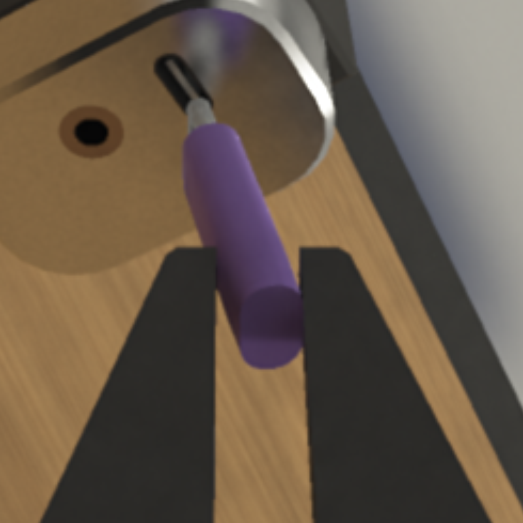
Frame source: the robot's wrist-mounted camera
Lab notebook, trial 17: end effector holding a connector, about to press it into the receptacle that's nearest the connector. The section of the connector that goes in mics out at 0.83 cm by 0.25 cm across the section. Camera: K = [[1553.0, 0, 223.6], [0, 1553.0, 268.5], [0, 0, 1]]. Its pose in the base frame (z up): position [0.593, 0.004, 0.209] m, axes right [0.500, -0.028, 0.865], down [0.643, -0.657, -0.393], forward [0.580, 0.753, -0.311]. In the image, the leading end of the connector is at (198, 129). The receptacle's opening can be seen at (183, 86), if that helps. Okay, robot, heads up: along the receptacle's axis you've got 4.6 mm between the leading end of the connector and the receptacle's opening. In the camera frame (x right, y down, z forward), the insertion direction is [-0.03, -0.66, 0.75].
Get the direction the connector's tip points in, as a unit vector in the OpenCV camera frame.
[-0.20, -0.57, 0.80]
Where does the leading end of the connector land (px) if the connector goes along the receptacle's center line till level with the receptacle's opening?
(197, 105)
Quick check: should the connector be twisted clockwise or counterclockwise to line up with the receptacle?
counterclockwise
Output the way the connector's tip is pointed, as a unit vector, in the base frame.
[0.00, 0.98, -0.20]
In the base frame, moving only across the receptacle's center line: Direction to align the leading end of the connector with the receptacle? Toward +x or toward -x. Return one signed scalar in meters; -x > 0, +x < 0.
0.003
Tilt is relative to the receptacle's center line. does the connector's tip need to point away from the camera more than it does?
no
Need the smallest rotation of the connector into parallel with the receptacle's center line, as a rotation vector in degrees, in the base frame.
[11, 0, 0]
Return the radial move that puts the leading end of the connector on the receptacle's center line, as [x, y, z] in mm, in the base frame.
[-3.1, 0.0, 0.0]
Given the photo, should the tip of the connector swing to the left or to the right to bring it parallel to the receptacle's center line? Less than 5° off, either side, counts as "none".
right
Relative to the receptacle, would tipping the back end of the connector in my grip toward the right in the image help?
No
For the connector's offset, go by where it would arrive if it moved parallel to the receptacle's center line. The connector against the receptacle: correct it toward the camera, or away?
toward the camera
